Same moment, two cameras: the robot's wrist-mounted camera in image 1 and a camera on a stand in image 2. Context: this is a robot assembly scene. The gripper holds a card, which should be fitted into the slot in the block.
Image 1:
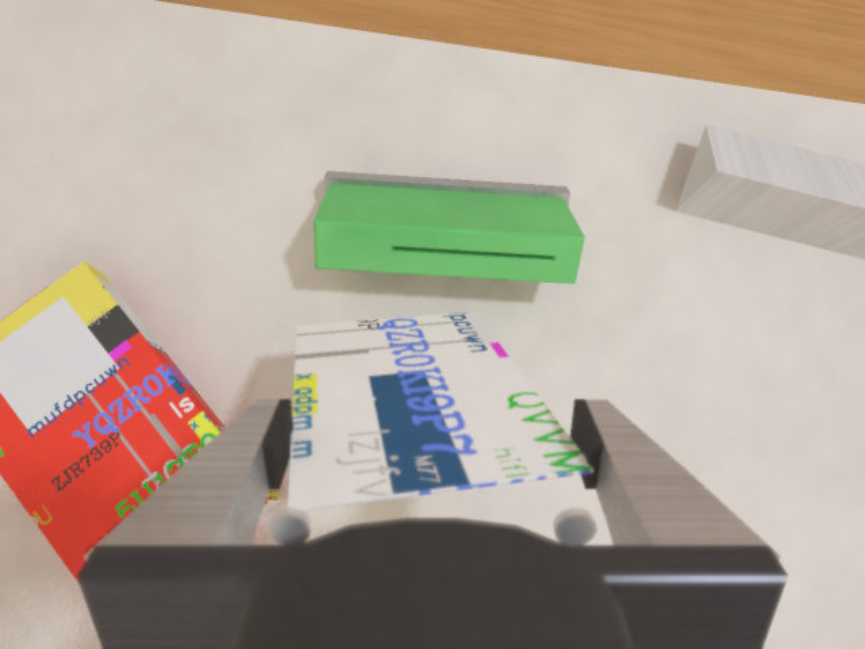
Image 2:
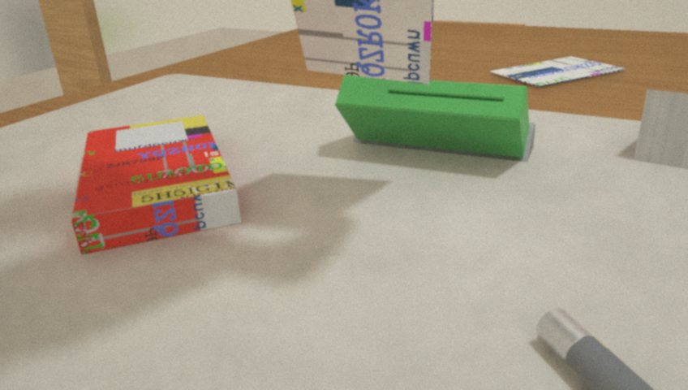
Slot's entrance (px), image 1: (473, 254)
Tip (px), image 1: (388, 319)
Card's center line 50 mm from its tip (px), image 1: (414, 395)
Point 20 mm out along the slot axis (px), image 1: (477, 280)
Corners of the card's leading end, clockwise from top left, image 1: (301, 325), (471, 311), (471, 314), (302, 327)
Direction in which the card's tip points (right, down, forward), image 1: [-0.18, -0.35, 0.92]
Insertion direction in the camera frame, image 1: [0.00, -0.51, 0.86]
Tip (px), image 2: (367, 76)
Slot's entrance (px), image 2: (443, 95)
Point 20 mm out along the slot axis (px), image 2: (435, 71)
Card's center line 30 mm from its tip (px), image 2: (361, 24)
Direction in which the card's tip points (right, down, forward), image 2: [0.11, 0.49, 0.87]
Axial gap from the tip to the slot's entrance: 29.3 mm
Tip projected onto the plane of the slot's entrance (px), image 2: (384, 109)
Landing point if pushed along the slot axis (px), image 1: (393, 276)

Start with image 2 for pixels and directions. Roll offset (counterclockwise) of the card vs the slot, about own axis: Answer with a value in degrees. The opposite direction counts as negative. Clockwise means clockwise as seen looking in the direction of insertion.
4

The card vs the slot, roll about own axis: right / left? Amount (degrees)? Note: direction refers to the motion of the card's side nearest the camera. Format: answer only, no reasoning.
Right, 4°

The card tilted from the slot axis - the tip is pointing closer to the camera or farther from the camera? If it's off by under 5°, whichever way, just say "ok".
ok

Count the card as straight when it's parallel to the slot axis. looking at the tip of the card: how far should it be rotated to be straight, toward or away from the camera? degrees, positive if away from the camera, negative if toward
+3°

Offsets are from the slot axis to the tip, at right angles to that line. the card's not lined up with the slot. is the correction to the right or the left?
to the right

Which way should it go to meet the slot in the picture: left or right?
Right

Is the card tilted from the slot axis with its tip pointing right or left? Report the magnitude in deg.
Left, 14°

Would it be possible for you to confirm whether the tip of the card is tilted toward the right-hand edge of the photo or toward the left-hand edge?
It is tilted toward the left-hand edge.

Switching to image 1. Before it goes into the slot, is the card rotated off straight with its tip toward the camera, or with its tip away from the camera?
It's rotated with its tip away from the camera.

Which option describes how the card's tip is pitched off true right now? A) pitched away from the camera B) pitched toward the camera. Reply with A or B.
A
